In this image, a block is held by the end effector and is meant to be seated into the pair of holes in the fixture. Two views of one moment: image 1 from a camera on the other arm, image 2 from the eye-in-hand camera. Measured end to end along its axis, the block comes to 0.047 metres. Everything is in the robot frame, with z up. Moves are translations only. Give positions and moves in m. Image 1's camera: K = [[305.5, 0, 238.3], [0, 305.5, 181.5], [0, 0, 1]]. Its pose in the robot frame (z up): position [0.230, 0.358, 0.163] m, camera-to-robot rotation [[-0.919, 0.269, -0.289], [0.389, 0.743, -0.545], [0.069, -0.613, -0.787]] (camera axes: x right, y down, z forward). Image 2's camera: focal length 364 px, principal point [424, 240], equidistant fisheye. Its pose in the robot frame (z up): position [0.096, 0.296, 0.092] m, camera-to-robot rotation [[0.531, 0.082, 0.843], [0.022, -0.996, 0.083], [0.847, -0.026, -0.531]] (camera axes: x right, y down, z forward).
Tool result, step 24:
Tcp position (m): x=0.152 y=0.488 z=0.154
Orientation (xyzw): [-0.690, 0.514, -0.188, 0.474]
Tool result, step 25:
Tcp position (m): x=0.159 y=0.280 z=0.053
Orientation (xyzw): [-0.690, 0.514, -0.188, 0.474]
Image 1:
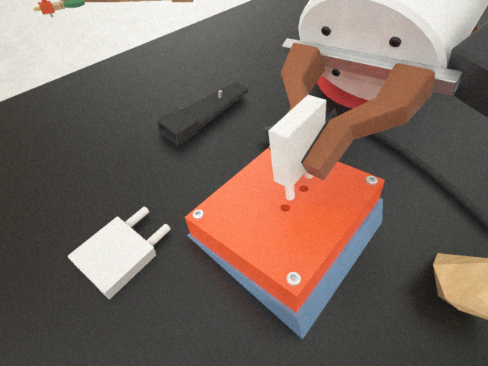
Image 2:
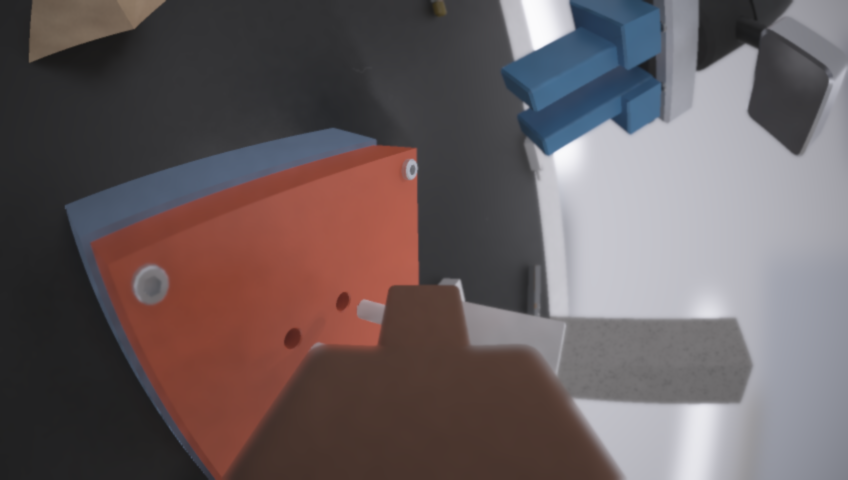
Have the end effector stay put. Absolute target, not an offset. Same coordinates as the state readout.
x=0.159 y=0.280 z=0.053
